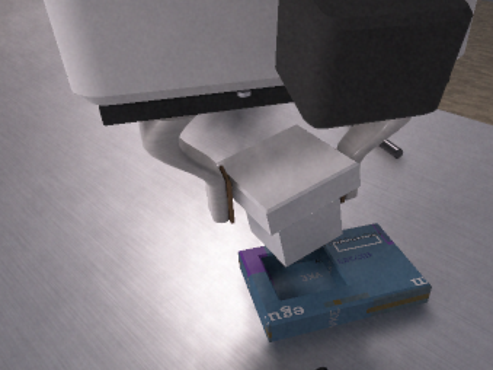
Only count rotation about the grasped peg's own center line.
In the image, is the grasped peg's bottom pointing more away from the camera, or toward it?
Away
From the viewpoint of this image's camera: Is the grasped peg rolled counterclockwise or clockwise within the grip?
Counterclockwise
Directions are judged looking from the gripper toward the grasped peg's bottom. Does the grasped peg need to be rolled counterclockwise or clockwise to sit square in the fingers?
Clockwise
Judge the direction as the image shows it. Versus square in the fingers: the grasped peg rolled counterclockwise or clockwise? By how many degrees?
Counterclockwise, 15°
